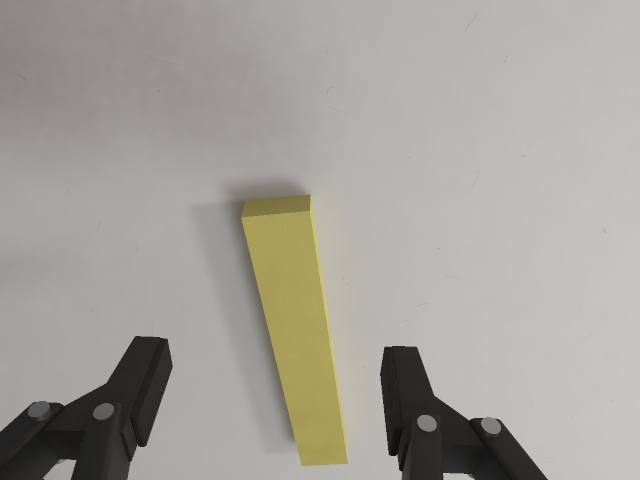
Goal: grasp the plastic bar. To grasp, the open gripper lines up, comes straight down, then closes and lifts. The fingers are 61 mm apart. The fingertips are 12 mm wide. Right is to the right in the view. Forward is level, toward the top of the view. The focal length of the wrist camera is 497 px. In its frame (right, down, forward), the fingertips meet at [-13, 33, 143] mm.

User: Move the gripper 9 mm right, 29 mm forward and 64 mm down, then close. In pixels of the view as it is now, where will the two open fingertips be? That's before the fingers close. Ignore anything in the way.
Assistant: [227, 161] and [395, 168]

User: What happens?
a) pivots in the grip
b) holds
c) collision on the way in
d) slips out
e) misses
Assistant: e
